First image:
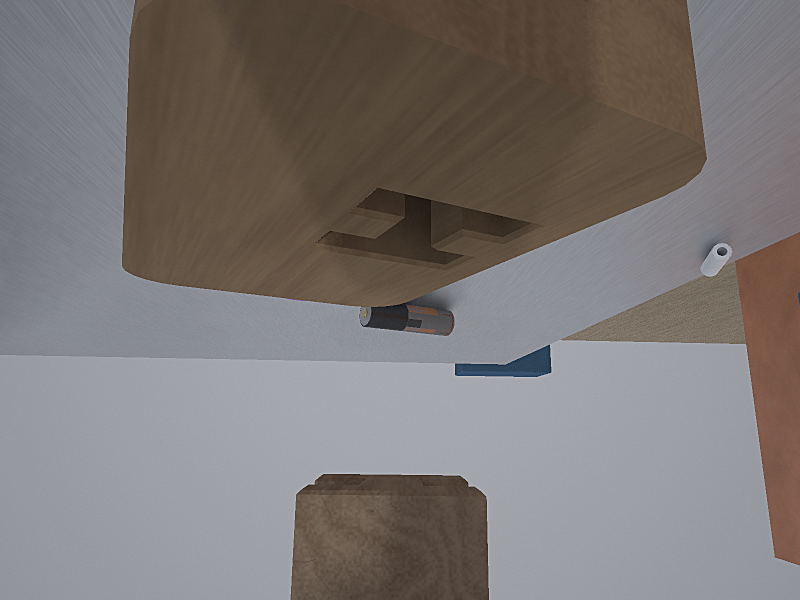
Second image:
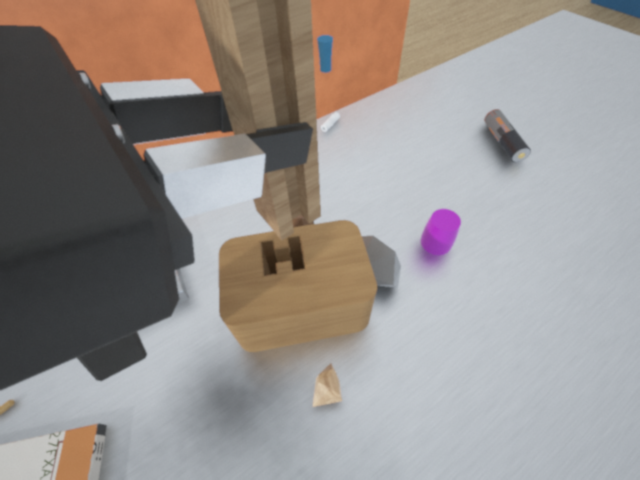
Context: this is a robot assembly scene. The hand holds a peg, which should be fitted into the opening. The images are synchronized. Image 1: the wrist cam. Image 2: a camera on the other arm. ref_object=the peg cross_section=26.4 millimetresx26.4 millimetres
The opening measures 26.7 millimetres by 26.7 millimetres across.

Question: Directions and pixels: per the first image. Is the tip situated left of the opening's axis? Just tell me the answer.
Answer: Yes

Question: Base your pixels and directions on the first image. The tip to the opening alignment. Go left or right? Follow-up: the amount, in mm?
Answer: 4.0 mm right

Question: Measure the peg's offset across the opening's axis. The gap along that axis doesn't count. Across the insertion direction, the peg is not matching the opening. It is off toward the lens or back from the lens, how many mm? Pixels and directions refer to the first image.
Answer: Back from the lens, 7.5 mm.

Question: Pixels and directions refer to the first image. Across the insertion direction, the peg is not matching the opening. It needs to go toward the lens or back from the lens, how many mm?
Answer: Toward the lens, 7.5 mm.

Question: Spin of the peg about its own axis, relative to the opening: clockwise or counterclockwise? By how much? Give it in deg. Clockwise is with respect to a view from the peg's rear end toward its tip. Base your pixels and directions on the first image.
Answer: 26° counterclockwise

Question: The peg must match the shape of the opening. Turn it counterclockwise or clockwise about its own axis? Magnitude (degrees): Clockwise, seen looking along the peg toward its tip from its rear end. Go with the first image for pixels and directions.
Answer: 26° clockwise

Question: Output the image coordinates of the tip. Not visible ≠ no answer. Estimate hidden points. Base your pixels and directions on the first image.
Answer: (391, 481)

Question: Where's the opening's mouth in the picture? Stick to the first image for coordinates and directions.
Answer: (418, 237)

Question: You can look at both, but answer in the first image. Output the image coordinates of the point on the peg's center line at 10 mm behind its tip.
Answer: (390, 547)

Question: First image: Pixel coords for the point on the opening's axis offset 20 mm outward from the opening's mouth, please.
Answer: (418, 358)

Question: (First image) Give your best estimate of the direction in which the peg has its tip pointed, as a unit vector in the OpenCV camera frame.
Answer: [0.01, -0.97, 0.23]

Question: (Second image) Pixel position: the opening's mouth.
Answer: (282, 254)

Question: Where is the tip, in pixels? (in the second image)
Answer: (288, 214)

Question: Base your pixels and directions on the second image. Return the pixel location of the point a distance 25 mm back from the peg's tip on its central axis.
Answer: (283, 182)

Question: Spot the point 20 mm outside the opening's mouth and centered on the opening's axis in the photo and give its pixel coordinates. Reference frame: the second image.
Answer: (278, 236)

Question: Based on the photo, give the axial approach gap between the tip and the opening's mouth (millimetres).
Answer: 39.2

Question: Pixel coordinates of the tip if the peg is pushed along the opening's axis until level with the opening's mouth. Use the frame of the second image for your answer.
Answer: (295, 252)

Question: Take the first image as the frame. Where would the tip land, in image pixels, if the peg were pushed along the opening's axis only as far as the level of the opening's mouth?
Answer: (395, 251)
